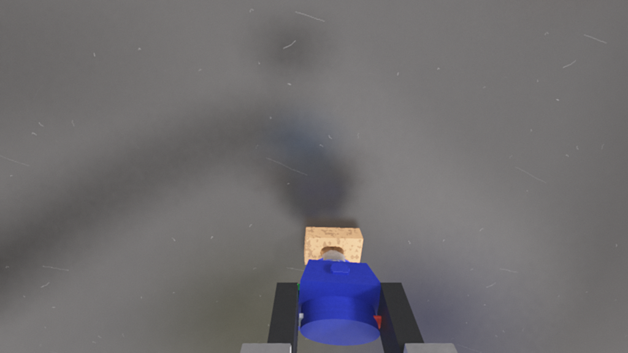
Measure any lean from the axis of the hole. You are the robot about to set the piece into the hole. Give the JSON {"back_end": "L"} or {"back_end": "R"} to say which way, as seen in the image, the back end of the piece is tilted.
{"back_end": "L"}
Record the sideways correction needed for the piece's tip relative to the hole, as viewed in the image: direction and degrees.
Left, 3.8°
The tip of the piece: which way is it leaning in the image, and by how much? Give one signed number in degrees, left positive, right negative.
-3.8°
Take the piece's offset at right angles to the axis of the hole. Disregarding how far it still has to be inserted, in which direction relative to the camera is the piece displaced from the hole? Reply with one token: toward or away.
toward
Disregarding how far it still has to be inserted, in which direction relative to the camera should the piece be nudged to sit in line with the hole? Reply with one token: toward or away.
away
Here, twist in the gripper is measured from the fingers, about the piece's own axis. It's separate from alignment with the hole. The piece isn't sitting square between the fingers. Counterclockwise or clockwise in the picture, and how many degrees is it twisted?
Clockwise, 4.7°
